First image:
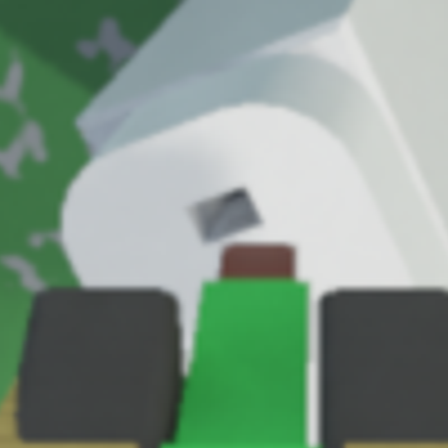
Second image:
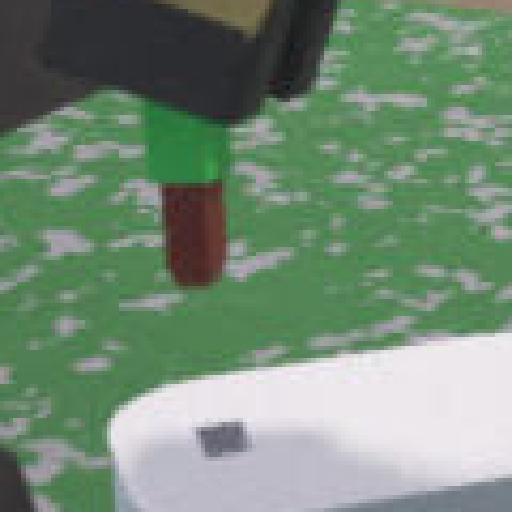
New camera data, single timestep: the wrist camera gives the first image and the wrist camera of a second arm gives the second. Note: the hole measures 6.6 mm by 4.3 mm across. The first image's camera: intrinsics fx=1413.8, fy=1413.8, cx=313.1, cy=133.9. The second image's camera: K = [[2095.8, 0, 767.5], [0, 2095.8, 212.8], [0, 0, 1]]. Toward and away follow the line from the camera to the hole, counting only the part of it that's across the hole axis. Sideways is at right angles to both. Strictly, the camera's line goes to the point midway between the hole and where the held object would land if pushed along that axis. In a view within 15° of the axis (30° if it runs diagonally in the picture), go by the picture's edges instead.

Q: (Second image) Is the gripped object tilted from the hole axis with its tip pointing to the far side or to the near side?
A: near side
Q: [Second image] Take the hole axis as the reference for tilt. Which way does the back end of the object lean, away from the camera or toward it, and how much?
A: Away from the camera, 11 degrees.
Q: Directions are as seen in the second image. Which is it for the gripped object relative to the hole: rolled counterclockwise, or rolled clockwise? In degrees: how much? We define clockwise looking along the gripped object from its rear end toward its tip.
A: clockwise, 25°
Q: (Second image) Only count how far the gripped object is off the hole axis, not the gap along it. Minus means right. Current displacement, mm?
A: 1 mm
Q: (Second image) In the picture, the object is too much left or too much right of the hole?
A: Too much left
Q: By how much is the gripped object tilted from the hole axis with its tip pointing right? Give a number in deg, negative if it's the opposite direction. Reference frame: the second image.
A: -1
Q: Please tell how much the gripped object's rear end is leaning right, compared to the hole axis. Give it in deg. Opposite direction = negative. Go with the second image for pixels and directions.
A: 1
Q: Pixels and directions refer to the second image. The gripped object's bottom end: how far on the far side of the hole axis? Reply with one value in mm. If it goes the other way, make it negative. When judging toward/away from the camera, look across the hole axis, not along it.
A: 7
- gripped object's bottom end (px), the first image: [261, 255]
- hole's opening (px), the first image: [224, 215]
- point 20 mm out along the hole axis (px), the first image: [162, 324]
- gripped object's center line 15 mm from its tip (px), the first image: [254, 343]
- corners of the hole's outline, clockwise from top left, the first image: [183, 206], [245, 184], [265, 224], [204, 245]
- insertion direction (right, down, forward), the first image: [0.19, -0.39, 0.90]
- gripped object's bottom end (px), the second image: [199, 284]
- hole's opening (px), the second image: [224, 438]
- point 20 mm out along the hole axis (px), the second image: [206, 234]
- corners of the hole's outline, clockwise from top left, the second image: [193, 427], [241, 420], [254, 449], [206, 458]
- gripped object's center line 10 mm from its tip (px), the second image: [191, 176]
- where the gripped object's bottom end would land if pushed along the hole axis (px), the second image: [210, 407]
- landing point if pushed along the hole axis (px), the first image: [292, 192]
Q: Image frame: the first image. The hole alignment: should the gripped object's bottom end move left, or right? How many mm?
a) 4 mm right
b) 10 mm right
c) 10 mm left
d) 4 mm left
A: d
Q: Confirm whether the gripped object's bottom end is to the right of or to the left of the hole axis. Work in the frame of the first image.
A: right
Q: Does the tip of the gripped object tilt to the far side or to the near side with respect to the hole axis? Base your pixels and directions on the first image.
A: far side
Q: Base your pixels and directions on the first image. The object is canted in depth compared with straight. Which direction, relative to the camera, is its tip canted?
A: Away from the camera
